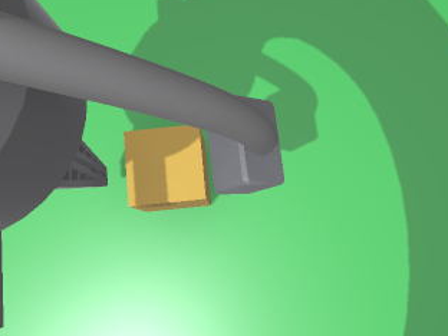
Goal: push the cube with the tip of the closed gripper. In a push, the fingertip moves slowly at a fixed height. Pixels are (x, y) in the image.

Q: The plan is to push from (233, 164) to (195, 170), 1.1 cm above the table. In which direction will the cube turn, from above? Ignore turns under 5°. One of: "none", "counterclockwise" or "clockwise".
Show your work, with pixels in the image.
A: In the image, it goes mostly left.
The center of mass is at (170, 171). Projected to the push's height, it's at (173, 174).
The push's line passes through the center of mass.
Pushing left, through the center of mass, slides it with almost no turn.
Answer: none
